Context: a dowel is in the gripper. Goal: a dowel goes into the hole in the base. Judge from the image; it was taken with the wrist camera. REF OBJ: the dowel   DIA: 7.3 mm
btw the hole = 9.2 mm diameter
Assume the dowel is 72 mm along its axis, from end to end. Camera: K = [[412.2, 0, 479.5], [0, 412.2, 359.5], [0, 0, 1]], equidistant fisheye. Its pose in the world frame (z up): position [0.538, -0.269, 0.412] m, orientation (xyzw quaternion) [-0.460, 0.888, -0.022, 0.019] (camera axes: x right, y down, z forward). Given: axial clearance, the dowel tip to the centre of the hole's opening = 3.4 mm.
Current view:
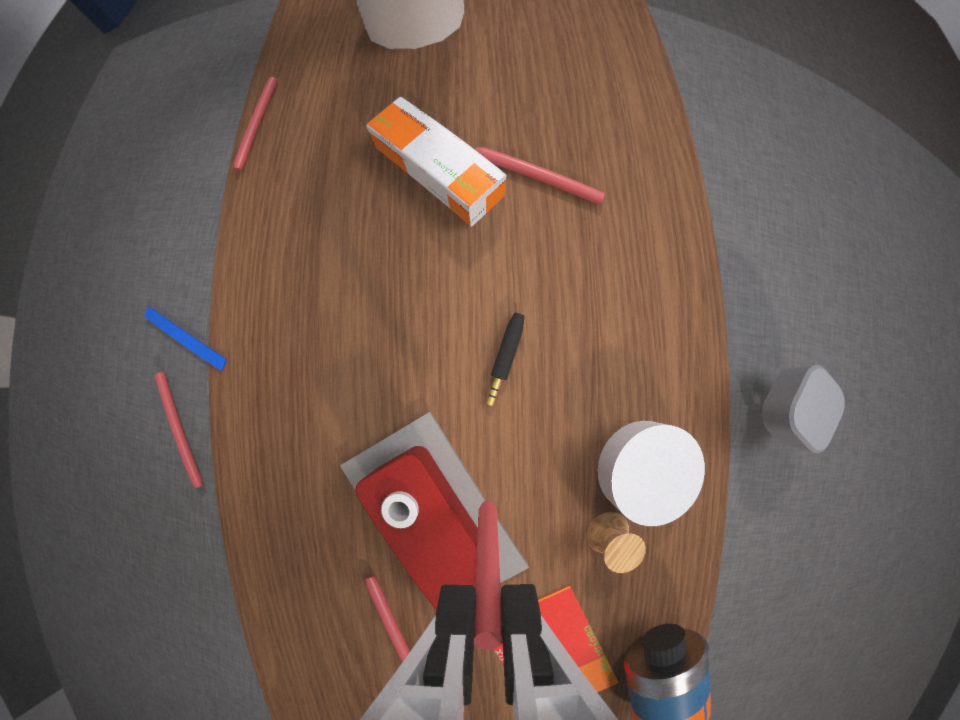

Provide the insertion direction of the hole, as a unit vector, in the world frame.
[0.00, 0.00, -1.00]
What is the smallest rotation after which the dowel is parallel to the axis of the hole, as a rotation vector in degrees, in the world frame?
[7, 10, 0]
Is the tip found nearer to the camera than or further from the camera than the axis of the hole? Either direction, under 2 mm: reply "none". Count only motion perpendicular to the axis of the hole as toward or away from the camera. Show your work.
Tip at (487, 505), hole at (398, 511)
Gap along the axis ≈ 3.4 mm
Pushed straight in, it lands at (487, 503)
Its miss has a component of 37.1 px nearer to the camera
Scale that way ≈ 2.26 px/mm
Offset = 37.1 / 2.26 = 16.4 mm
Answer: Nearer
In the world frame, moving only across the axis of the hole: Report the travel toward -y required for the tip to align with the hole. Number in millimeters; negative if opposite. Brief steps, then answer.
Move to the right ≈ -33.5 mm, along [-0.81, -0.59, 0.00]
Move further from the camera ≈ 16.4 mm, along [-0.59, 0.81, 0.00]
y: -33.5 × -0.59 + 16.4 × 0.81 = 33.0 mm
Answer: -33.0
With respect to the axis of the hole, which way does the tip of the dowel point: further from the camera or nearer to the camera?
Nearer
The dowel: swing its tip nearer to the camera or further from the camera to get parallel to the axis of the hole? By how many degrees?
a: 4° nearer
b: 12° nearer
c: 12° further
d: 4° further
c
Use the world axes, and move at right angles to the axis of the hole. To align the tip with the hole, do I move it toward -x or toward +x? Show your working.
Move to the right ≈ -33.5 mm, along [-0.81, -0.59, 0.00]
Move further from the camera ≈ 16.4 mm, along [-0.59, 0.81, 0.00]
x: -33.5 × -0.81 + 16.4 × -0.59 = 17.5 mm
Answer: +x
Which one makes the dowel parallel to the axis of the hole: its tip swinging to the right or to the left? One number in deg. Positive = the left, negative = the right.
-4
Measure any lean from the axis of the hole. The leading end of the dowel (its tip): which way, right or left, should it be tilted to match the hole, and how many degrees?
Right, 4°
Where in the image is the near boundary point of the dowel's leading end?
(489, 500)
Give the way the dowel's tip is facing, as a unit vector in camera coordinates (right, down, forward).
[0.01, -0.17, 0.99]
